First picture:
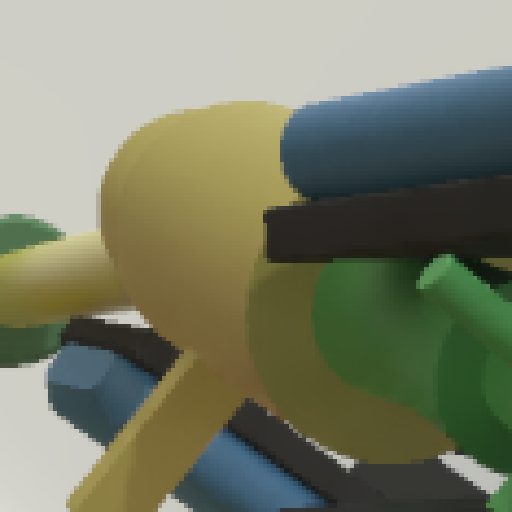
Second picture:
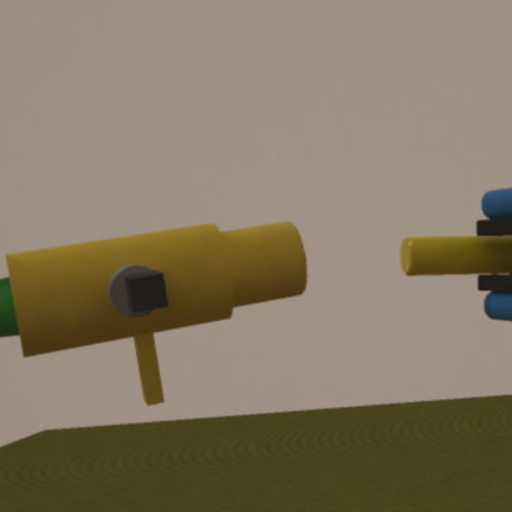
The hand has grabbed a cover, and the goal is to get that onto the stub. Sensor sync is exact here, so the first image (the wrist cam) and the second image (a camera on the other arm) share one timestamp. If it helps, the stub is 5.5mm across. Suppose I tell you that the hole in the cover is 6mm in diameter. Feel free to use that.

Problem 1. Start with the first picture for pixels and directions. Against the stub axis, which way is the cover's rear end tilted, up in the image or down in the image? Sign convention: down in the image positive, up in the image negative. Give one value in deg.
10
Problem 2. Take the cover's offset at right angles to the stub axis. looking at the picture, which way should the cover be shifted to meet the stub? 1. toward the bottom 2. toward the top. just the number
1
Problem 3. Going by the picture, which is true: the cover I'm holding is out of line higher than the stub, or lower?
higher
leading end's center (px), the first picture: [193, 207]
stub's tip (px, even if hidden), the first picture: [178, 256]
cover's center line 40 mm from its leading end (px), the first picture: [417, 320]
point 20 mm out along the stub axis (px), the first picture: [266, 237]
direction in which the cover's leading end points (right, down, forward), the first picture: [-0.14, -0.15, 0.98]
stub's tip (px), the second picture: [405, 256]
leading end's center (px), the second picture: [295, 257]
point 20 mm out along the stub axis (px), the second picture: [262, 258]
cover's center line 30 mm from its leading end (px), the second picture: [74, 295]
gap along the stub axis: 15 mm
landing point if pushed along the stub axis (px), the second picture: [398, 256]
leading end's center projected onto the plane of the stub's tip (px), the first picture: [132, 223]
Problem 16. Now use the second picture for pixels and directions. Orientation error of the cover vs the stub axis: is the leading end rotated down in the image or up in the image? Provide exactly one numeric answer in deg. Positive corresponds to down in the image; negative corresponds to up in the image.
-8
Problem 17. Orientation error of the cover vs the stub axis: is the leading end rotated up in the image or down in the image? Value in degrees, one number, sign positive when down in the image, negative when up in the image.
-8
